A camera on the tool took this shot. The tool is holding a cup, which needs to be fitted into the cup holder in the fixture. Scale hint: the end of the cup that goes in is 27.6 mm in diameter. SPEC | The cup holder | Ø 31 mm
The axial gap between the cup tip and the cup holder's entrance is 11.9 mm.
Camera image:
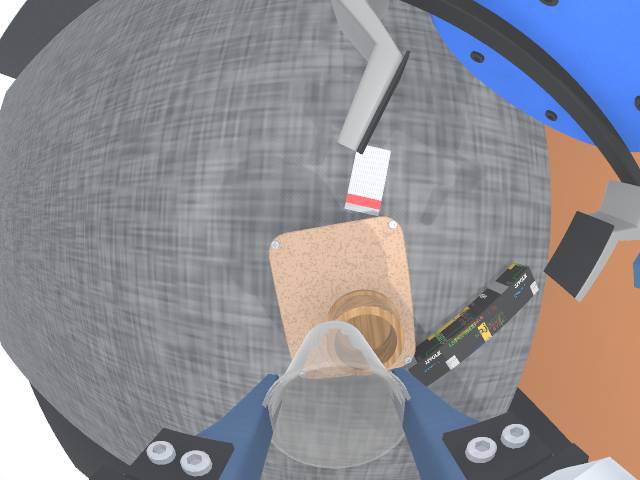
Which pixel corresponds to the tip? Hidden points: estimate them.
(334,349)
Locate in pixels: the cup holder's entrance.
(365,343)
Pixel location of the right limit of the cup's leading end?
(365,347)
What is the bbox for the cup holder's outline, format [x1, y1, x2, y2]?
[334, 314, 397, 369]
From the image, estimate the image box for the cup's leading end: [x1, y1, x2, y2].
[302, 320, 365, 375]
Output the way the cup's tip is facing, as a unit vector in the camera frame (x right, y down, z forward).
[0.03, -0.02, 1.00]
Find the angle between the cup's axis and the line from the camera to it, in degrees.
26
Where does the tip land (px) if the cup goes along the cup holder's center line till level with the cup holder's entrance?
(335,338)
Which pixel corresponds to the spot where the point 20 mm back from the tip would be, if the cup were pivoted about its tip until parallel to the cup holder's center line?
(331,373)
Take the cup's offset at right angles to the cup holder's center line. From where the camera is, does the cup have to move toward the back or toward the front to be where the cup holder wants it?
back
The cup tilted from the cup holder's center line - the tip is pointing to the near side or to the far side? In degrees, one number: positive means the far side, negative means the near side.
2
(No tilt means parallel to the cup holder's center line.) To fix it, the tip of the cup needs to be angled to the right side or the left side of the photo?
It needs to be angled to the right side.
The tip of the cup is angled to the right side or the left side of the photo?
It is angled to the left side.
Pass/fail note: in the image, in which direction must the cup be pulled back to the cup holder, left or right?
Right
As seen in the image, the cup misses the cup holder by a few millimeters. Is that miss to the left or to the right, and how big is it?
To the left, 14.6 mm
